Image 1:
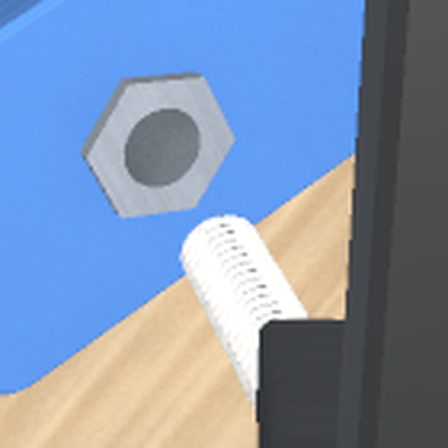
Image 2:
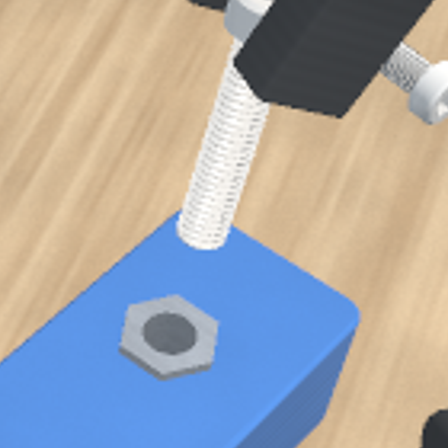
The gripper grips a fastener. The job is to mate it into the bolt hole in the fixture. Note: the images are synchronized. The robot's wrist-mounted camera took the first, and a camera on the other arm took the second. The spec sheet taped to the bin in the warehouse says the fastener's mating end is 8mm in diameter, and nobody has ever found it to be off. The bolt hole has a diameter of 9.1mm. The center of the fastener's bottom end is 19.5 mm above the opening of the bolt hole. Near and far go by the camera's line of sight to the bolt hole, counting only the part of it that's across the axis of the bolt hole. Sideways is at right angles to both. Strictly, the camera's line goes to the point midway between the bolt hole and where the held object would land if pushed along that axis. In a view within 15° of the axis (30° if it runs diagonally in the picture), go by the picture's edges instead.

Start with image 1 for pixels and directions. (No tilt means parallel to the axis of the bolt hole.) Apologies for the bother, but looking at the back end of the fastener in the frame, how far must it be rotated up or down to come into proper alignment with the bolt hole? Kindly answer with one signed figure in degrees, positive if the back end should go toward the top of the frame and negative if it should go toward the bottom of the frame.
+11°
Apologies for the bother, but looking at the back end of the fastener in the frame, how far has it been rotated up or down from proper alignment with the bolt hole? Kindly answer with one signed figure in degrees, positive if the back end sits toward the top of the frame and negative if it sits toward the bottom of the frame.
-11°
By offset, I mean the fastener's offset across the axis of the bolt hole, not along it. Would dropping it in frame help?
No
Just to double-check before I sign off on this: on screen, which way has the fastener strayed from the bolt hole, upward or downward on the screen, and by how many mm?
Downward, 4.0 mm
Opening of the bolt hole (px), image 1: x=162, y=148
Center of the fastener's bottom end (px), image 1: x=218, y=248
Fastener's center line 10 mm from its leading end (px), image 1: x=252, y=309
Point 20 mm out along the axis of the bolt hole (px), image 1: x=252, y=222
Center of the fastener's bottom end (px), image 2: x=200, y=235
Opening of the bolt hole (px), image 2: x=169, y=333
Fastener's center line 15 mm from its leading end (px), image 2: x=226, y=155
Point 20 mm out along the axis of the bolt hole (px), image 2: x=188, y=249
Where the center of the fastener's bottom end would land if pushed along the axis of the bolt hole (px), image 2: x=181, y=318
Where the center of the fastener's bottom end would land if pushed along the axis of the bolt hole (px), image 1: x=134, y=173
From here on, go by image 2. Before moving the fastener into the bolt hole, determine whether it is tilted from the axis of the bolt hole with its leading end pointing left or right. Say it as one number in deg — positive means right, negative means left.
-4
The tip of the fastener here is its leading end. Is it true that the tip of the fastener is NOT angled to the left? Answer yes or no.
no
